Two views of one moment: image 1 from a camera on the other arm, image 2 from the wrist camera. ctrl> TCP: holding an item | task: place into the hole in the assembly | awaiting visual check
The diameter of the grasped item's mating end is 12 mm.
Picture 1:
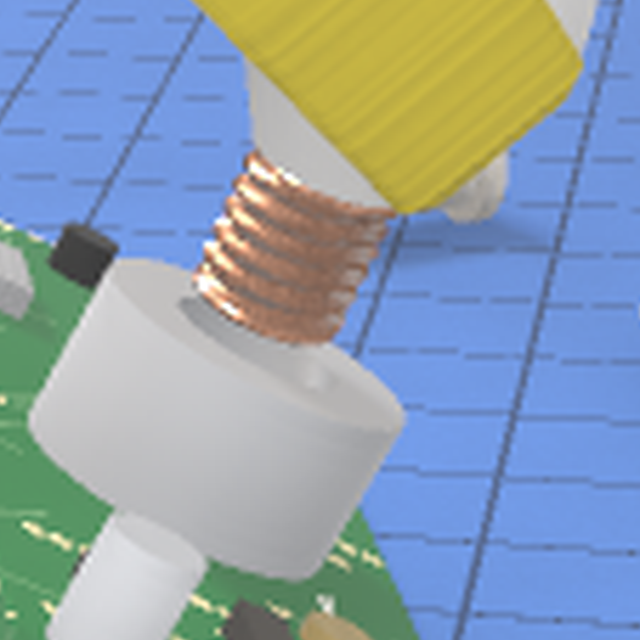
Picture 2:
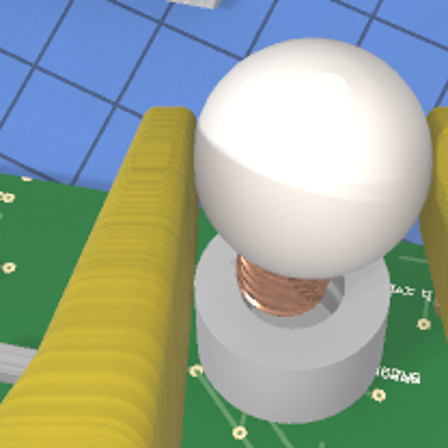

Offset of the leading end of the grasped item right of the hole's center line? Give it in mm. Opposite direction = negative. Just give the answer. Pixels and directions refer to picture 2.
-1
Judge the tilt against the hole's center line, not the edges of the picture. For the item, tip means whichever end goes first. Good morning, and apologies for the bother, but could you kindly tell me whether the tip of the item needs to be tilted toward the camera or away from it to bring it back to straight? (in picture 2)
Toward
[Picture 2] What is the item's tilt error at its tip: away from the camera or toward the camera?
The tip is off by 8° away from the camera.
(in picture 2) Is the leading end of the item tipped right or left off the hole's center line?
Left
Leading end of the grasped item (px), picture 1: (263, 306)
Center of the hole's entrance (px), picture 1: (258, 342)
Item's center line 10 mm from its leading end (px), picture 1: (318, 189)
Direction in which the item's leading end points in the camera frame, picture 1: [-0.32, 0.78, 0.53]
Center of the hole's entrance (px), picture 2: (292, 283)
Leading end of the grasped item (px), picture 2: (281, 275)
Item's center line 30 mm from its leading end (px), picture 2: (316, 142)
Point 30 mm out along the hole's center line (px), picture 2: (299, 123)
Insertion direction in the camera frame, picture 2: [0.00, 0.68, 0.73]
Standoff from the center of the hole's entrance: 2 mm
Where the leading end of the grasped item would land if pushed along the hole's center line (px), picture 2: (281, 285)
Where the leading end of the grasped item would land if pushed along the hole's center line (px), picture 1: (248, 333)
